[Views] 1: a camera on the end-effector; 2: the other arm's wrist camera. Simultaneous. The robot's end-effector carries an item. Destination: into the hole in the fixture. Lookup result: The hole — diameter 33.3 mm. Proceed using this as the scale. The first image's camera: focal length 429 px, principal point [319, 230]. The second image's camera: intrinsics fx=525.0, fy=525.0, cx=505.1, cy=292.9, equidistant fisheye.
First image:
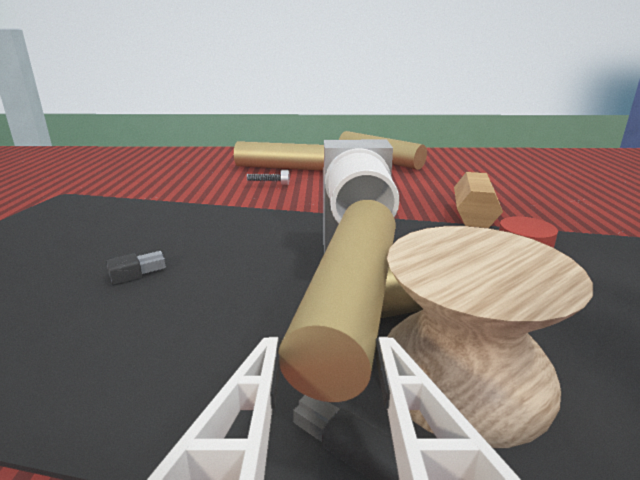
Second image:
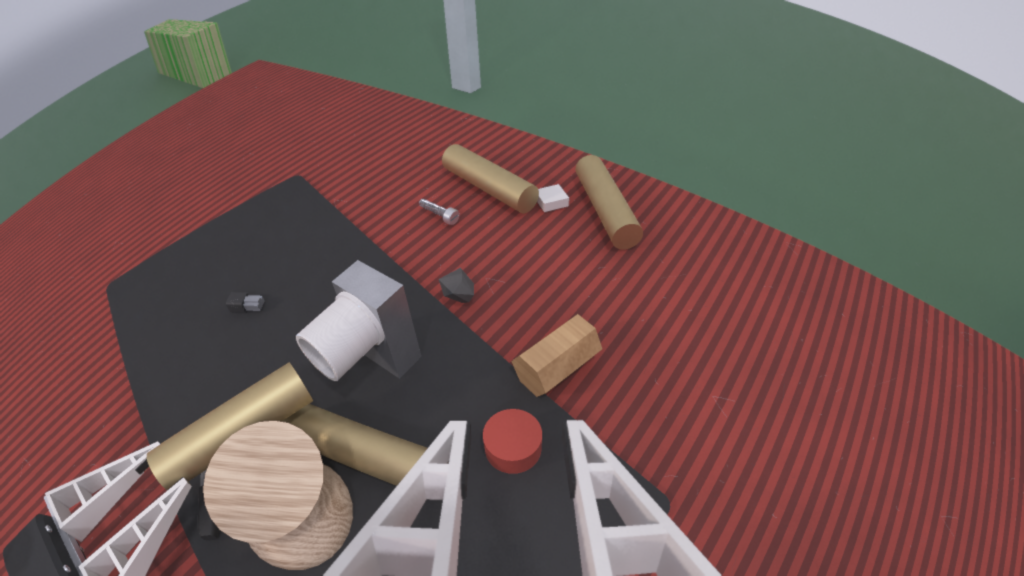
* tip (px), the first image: [368, 225]
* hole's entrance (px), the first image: [365, 203]
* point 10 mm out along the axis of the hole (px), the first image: [367, 209]
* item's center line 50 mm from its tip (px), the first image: [354, 269]
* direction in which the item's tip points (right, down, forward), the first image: [0.22, -0.39, 0.89]
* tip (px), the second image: [301, 381]
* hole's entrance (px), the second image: [316, 358]
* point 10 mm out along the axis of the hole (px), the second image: [305, 368]
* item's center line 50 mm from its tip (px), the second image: [236, 422]
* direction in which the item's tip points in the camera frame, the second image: [0.76, -0.49, 0.43]
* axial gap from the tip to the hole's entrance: 17 mm
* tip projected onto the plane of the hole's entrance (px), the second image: [319, 364]
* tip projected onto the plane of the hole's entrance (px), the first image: [364, 213]
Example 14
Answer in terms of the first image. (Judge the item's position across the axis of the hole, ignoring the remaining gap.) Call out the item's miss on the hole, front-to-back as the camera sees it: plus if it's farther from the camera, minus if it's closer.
+6 mm
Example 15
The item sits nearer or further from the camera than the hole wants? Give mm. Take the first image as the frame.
Further, 6 mm.
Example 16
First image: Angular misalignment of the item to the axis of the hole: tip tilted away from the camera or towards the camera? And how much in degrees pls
away, 5°
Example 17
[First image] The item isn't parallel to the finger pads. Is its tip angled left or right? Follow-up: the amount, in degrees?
right, 13°
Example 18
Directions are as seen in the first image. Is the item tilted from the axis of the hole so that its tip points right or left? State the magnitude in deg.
right, 13°
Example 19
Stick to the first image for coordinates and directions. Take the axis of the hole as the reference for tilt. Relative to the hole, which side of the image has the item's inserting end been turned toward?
Right
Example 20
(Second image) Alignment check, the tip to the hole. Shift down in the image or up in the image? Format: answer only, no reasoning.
up
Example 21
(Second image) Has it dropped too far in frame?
Yes
